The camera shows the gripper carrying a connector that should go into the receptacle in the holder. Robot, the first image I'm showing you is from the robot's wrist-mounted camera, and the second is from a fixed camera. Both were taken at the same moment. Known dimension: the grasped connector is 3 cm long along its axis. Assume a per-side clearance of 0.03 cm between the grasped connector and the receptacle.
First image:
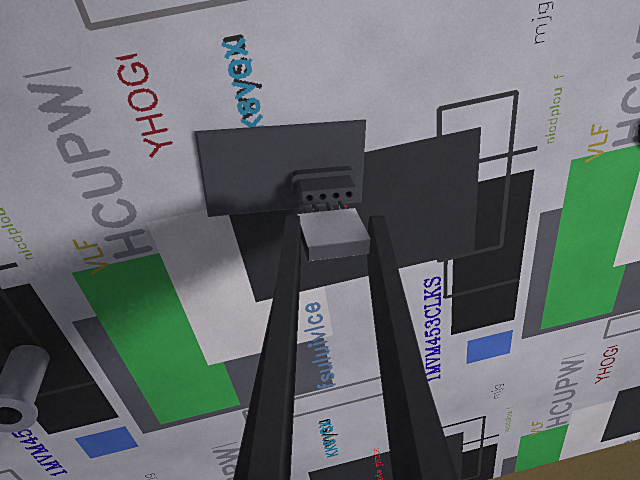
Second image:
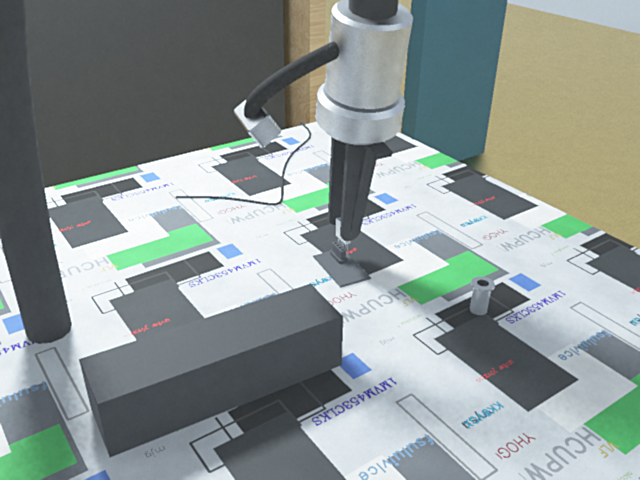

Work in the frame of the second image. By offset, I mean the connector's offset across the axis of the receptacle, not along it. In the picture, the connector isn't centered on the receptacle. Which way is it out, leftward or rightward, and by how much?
Rightward, 4.2 mm
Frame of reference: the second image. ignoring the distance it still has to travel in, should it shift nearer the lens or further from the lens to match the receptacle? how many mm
further from the lens, 1.3 mm
